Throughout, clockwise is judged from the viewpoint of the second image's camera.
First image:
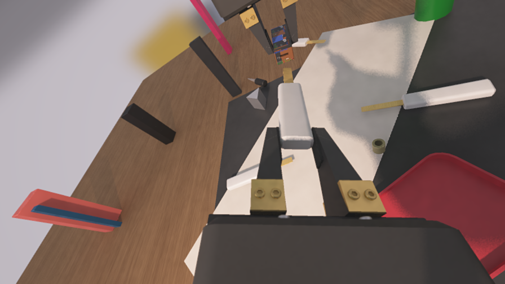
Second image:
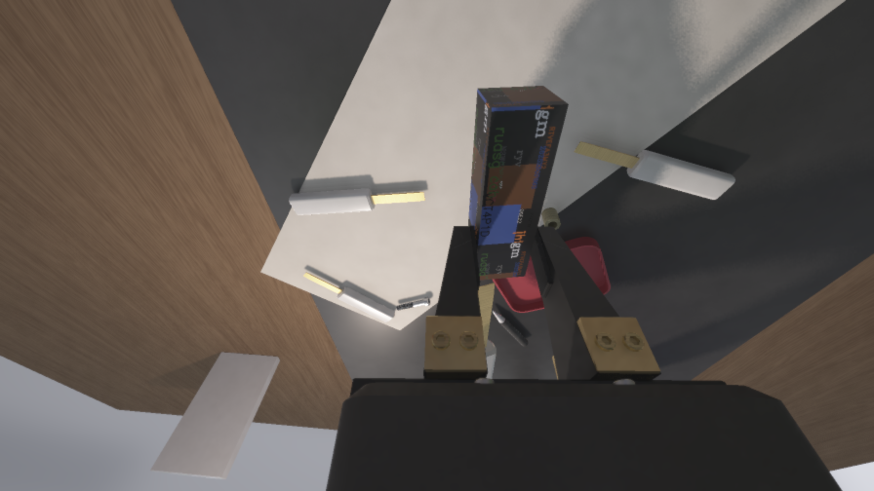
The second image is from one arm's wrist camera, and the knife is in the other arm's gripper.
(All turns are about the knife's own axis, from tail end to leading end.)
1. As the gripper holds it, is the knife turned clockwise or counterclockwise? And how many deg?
3° clockwise
